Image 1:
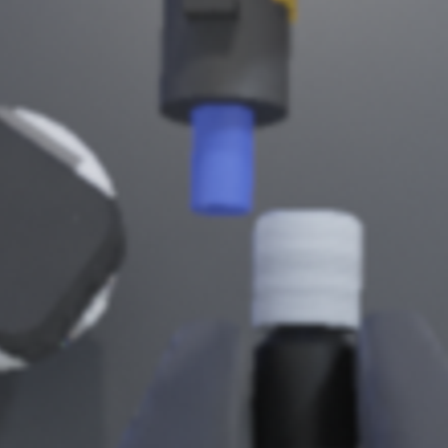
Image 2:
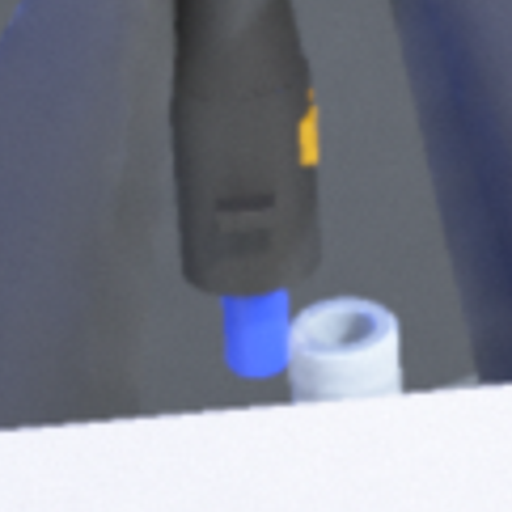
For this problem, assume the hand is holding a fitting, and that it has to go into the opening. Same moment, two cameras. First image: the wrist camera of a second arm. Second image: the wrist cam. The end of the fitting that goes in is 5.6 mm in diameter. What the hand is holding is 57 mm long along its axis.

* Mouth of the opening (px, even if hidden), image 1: (308, 220)
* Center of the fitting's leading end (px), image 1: (220, 210)
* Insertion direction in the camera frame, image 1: [0.00, 0.97, -0.26]
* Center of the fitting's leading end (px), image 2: (259, 359)
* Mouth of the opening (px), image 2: (341, 325)
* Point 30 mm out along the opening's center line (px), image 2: (321, 12)
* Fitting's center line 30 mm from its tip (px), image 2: (235, 36)
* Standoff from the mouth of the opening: 0.2 mm
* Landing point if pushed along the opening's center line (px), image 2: (259, 361)
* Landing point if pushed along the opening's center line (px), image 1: (220, 211)
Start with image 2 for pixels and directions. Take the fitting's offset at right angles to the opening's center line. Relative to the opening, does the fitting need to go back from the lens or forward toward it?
Back from the lens, 4.5 mm.
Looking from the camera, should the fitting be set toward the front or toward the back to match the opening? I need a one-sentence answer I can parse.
It should be set toward the back.
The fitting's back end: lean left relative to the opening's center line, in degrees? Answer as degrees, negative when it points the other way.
0
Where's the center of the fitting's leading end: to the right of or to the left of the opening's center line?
Left
